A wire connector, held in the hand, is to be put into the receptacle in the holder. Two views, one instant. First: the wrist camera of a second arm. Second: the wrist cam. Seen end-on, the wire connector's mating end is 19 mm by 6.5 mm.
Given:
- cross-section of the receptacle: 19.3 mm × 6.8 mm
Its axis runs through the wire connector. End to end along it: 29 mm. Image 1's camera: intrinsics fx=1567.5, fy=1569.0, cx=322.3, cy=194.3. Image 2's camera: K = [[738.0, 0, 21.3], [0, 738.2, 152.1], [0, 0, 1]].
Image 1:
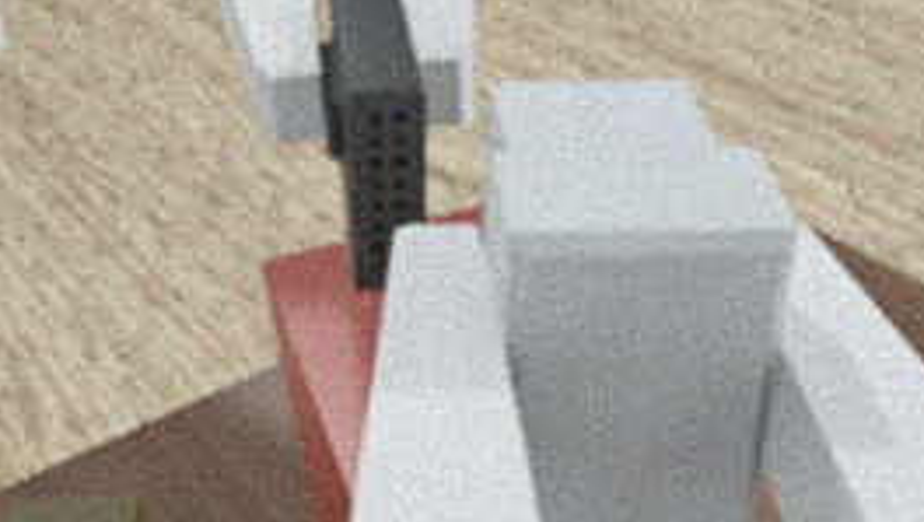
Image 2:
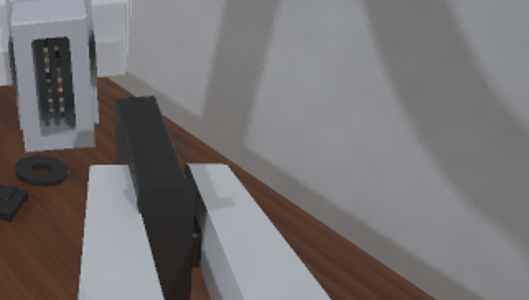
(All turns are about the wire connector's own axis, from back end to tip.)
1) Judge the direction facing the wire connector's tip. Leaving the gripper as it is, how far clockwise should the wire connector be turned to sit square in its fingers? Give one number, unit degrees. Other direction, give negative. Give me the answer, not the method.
-4

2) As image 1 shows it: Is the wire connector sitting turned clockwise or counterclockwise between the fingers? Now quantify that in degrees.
Clockwise, 4 deg

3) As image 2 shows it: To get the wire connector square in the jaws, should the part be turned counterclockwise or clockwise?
Clockwise
